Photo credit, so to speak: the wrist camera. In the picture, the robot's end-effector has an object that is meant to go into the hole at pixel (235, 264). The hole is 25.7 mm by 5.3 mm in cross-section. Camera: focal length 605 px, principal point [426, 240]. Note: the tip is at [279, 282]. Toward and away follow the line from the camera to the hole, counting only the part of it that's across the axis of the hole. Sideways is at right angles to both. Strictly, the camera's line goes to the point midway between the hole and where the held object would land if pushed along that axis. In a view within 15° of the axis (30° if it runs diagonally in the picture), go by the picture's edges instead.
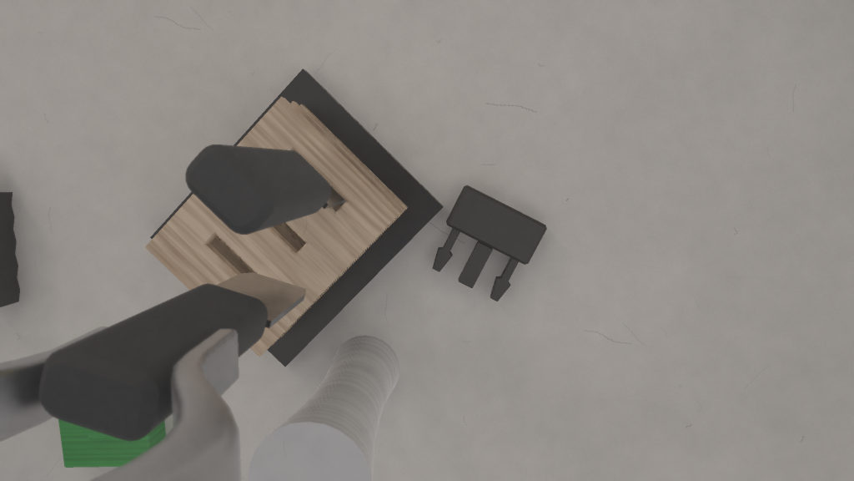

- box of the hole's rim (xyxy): [205, 234, 266, 294]
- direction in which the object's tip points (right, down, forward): [0.06, -0.12, 0.99]
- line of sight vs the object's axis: 20.6 degrees
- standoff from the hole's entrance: 11.4 mm
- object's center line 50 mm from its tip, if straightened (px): [220, 319]
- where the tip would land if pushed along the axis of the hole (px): [289, 275]

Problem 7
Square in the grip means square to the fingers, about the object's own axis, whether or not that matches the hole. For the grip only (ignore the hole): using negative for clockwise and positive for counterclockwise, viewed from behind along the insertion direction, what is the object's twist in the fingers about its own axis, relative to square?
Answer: -16.3°

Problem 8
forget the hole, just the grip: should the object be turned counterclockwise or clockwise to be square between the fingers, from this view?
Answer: counterclockwise

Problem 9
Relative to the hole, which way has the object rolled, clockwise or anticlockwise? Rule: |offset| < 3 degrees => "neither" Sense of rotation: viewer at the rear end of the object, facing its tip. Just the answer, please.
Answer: anticlockwise

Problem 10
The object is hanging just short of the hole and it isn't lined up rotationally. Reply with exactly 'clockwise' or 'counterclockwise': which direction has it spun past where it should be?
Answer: counterclockwise

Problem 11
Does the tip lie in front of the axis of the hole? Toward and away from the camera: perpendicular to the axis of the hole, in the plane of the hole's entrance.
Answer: yes

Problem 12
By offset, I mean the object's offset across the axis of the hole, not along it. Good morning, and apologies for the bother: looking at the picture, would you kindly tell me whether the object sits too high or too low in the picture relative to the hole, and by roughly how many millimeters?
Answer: Too low, by 12.4 mm

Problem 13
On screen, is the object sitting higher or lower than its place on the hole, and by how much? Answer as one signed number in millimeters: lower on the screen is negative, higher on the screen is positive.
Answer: -12.4 mm
